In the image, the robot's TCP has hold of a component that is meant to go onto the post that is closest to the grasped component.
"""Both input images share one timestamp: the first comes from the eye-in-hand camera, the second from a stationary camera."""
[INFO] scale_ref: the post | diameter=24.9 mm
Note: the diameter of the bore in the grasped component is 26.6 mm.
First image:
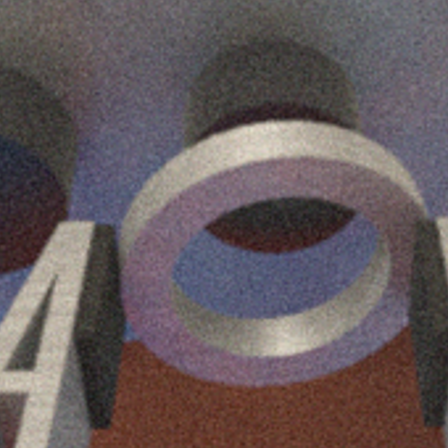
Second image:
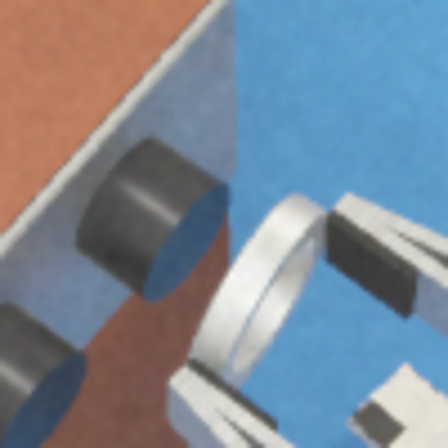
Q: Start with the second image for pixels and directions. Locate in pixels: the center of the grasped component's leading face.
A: (242, 288)
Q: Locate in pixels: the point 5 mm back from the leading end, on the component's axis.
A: (267, 302)
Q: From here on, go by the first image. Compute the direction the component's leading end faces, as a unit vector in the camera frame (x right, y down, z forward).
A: [-0.13, -0.68, 0.72]
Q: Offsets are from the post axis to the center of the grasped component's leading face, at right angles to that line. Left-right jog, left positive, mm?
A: -1 mm
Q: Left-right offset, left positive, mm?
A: 1 mm
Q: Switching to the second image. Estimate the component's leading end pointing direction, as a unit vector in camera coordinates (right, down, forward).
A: [-0.83, -0.48, 0.27]
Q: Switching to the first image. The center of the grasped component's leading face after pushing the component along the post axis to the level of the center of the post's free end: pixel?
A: (268, 183)
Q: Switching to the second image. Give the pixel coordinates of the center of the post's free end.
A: (188, 243)
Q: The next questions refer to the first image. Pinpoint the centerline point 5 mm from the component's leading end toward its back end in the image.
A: (278, 272)
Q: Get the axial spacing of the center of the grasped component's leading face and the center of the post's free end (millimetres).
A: 13
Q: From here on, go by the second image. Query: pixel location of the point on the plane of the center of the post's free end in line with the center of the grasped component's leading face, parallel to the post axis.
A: (184, 247)
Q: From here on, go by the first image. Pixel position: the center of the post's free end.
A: (275, 182)
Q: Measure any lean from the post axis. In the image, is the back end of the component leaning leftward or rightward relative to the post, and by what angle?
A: Rightward, 5.7°
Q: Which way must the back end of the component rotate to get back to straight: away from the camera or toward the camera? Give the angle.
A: Toward the camera, 3.2°
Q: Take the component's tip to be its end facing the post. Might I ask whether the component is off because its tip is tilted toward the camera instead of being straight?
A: Yes
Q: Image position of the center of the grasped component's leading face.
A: (272, 244)
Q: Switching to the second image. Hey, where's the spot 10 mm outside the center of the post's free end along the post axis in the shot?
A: (233, 275)
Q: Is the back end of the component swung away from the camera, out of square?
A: Yes
